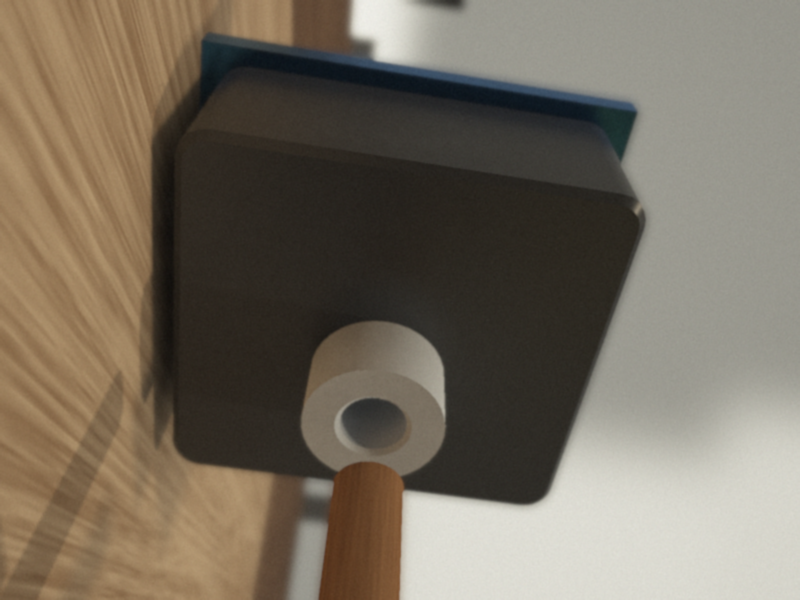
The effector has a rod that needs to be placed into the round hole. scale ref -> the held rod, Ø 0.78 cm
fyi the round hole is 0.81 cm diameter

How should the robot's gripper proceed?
It's lined up and straight, so guide it straight in.
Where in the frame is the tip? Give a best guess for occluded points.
[368, 481]
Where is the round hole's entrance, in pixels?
[373, 427]
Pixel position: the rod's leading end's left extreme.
[342, 479]
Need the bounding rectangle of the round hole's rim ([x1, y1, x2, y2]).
[339, 401, 406, 452]
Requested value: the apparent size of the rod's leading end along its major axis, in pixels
53
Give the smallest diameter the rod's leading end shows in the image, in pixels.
38
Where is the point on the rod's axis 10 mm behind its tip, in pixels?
[362, 553]
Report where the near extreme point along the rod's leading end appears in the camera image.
[370, 461]
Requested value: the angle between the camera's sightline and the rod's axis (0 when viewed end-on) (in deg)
45.2
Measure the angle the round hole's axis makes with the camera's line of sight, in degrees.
41.5
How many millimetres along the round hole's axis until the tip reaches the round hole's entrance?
9.1 mm
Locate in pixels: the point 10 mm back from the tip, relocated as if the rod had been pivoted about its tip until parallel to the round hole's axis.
[362, 553]
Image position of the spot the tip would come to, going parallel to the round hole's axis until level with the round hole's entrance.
[373, 426]
